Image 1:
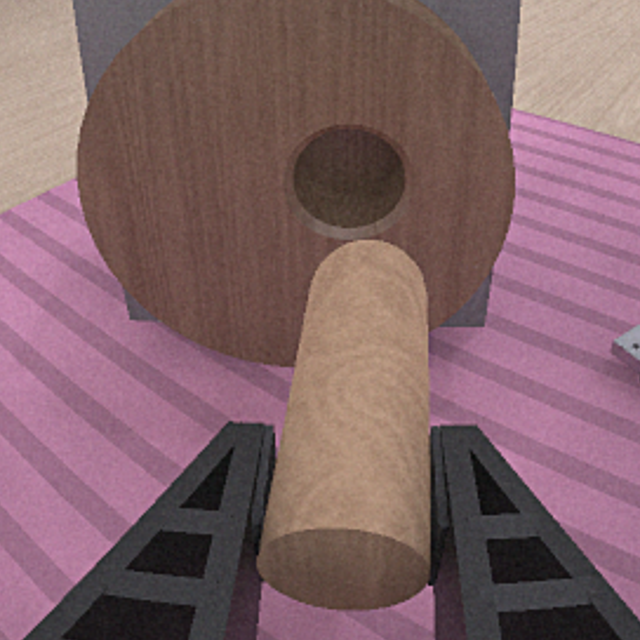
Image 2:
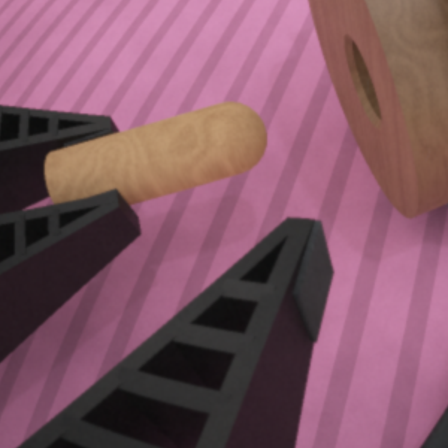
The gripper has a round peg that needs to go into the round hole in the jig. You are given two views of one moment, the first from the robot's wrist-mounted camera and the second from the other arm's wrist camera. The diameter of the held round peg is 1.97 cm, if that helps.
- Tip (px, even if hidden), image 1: (370, 265)
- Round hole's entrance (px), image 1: (348, 184)
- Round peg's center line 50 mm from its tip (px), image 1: (350, 494)
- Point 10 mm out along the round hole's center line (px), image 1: (348, 208)
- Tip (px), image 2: (265, 128)
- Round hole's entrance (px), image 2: (361, 82)
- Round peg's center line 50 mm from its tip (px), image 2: (97, 176)
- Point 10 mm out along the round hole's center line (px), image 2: (328, 93)
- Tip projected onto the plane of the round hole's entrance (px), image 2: (367, 92)
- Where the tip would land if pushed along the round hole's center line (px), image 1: (368, 184)
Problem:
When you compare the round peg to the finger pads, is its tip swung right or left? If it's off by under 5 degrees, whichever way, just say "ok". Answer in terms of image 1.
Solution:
ok
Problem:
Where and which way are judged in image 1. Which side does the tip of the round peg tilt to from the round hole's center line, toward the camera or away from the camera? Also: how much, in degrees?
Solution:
0 degrees
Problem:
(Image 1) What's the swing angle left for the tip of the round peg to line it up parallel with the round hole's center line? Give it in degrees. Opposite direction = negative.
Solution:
3
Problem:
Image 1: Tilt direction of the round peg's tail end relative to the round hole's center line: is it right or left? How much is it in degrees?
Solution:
Left, 3 degrees
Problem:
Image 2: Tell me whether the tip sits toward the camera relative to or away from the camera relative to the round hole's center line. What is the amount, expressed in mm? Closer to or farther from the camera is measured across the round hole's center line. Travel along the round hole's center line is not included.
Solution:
Toward, 3 mm
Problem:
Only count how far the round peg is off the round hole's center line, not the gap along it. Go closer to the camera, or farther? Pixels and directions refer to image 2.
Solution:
Farther.
